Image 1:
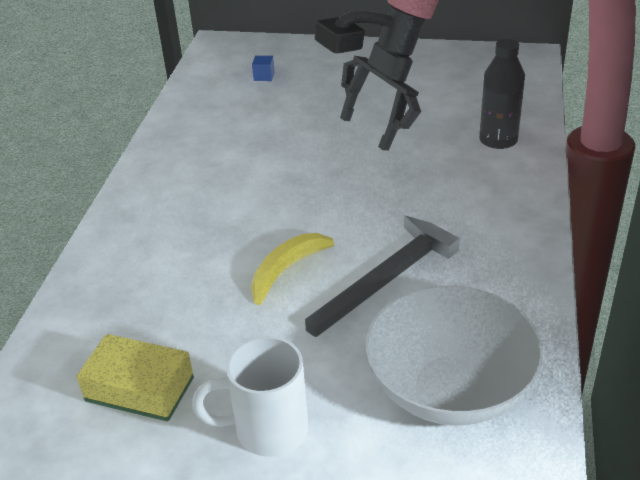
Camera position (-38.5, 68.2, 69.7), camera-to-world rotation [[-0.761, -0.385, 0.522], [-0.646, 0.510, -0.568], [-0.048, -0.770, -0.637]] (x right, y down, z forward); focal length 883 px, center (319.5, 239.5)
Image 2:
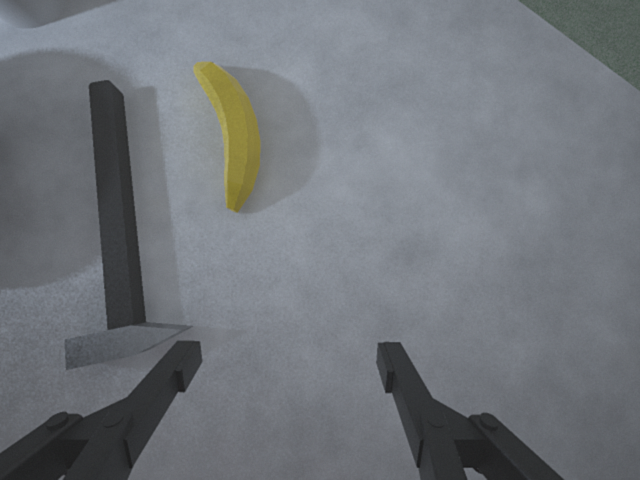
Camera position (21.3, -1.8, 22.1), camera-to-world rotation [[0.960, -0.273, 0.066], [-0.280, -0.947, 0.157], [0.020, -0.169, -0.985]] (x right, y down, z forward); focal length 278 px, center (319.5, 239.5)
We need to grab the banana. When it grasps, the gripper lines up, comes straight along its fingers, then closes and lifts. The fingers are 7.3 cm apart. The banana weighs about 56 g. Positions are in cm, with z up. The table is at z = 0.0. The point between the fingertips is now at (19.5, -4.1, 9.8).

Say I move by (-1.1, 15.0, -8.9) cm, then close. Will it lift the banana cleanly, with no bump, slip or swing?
Yes
